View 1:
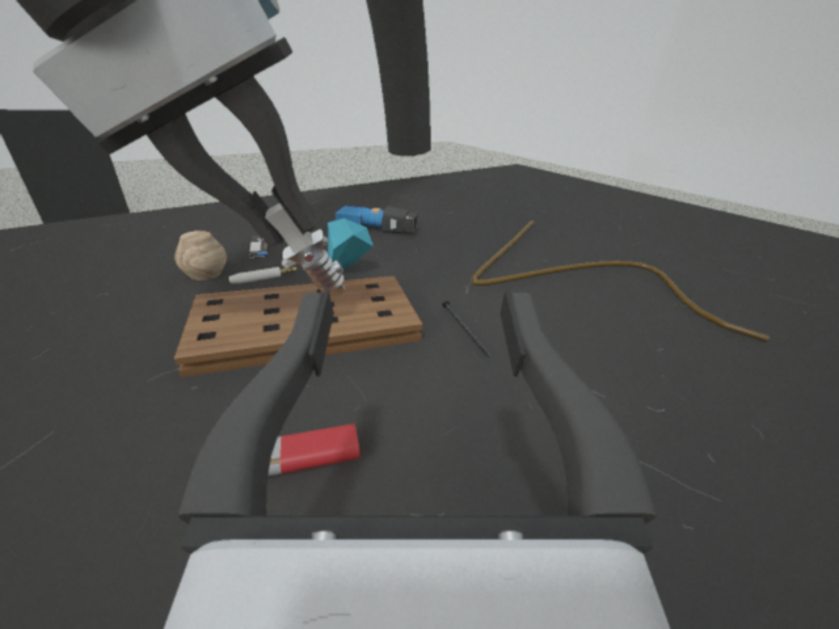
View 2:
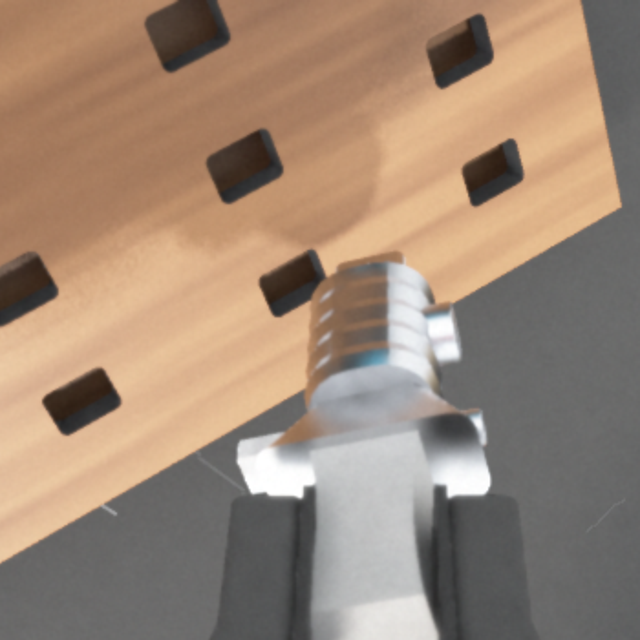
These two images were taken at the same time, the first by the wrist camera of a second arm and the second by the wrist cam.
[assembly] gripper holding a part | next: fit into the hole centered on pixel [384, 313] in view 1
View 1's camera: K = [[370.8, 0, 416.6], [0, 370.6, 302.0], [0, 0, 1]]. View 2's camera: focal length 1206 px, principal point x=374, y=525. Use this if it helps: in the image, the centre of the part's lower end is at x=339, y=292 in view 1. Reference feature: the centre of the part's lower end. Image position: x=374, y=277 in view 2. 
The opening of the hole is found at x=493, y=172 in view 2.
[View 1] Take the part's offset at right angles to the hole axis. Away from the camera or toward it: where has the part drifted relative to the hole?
Toward it

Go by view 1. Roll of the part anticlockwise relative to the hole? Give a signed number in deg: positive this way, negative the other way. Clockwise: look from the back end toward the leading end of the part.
-3

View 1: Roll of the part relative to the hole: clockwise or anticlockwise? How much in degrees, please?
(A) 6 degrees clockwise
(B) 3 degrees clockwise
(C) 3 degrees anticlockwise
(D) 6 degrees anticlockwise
B

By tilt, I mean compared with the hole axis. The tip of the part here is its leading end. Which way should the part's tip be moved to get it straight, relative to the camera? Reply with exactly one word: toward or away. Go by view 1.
toward

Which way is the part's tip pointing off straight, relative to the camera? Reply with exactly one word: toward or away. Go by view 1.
away

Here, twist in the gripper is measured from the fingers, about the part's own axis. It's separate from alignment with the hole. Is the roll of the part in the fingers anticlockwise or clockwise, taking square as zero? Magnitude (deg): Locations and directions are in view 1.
Anticlockwise, 14 degrees

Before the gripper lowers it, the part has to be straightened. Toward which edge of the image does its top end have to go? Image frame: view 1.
Right

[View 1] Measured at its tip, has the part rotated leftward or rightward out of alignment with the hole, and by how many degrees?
Rightward, 27°

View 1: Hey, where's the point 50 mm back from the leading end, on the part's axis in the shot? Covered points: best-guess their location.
x=290, y=228

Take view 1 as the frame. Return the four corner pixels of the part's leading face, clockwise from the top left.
x=332, y=293, x=344, y=286, x=345, y=292, x=333, y=299

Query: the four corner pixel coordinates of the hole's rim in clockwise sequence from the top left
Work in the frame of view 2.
x=459, y=166, x=514, y=135, x=525, y=179, x=472, y=209

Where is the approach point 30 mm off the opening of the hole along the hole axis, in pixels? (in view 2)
x=609, y=235

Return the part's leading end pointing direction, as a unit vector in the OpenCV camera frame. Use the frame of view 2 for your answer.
[0.00, -0.71, 0.71]

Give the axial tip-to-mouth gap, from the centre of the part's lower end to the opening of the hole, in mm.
16.7 mm

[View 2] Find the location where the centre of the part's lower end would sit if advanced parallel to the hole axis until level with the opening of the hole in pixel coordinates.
x=323, y=237

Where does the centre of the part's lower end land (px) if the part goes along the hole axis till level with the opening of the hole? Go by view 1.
x=340, y=315

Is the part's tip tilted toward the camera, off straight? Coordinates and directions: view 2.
No.

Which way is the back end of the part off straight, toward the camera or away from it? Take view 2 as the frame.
Toward the camera, by 15°.
